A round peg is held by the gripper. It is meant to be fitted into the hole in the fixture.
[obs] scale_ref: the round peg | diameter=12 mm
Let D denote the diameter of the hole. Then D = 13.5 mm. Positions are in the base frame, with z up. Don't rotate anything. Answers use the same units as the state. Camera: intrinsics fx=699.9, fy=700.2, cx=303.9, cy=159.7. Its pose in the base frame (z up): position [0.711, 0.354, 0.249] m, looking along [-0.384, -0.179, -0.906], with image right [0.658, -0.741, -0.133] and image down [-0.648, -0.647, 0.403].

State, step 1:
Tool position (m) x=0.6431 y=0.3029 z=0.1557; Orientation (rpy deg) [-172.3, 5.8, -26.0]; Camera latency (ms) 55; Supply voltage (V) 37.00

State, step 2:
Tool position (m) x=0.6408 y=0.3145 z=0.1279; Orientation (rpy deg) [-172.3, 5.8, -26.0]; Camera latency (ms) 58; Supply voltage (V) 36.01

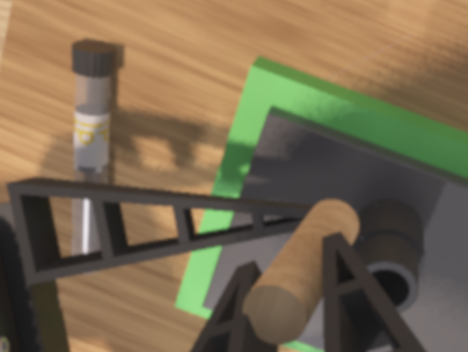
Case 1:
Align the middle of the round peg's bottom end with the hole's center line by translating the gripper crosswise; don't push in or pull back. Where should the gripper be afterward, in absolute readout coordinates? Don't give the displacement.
x=0.6246 y=0.2827 z=0.1279
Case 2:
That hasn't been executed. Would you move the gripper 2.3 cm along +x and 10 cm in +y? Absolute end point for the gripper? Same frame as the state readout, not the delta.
x=0.6638 y=0.4145 z=0.1279
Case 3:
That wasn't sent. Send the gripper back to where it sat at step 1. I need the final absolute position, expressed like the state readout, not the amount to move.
x=0.6431 y=0.3029 z=0.1557
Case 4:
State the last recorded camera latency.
58 ms
